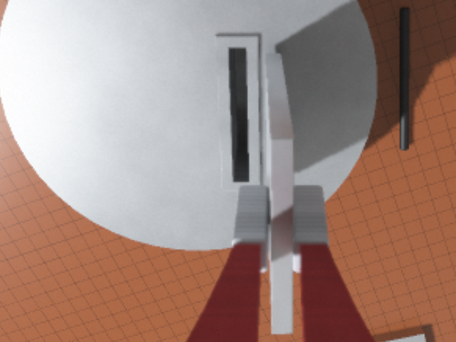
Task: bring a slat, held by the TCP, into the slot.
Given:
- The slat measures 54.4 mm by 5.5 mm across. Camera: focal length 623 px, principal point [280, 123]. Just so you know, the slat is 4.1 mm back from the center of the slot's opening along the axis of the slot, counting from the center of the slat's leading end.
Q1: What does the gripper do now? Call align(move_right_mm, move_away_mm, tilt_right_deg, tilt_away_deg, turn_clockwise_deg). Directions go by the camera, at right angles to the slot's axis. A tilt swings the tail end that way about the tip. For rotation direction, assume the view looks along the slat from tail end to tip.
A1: align(-13.0, 0.1, -1, 4, 0)
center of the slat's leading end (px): [273, 124]
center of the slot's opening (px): [239, 117]
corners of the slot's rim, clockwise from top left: [228, 47], [246, 47], [249, 181], [233, 181]
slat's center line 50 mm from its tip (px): [277, 180]
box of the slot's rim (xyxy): [228, 47, 249, 181]
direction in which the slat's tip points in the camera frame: [-0.04, -0.34, 0.94]
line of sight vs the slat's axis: 20°
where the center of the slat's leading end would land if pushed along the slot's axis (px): [273, 119]
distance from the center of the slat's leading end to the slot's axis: 13.0 mm
